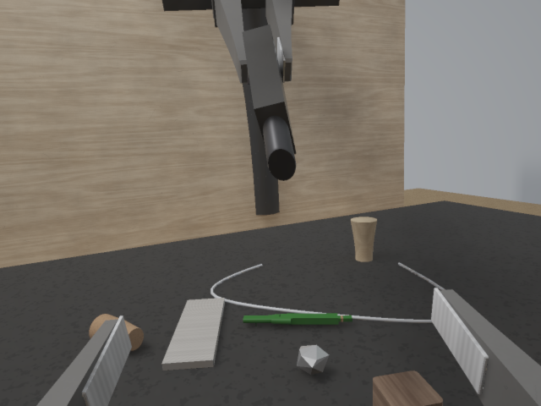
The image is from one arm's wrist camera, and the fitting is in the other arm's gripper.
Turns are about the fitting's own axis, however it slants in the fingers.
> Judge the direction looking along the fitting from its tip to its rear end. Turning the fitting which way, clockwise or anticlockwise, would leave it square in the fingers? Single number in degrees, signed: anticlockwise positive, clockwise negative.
-13.0
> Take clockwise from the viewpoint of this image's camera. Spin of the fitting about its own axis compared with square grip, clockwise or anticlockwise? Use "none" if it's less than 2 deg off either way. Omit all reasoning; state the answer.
Anticlockwise
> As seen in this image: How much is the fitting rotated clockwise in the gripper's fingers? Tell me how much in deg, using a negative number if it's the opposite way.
-13.0
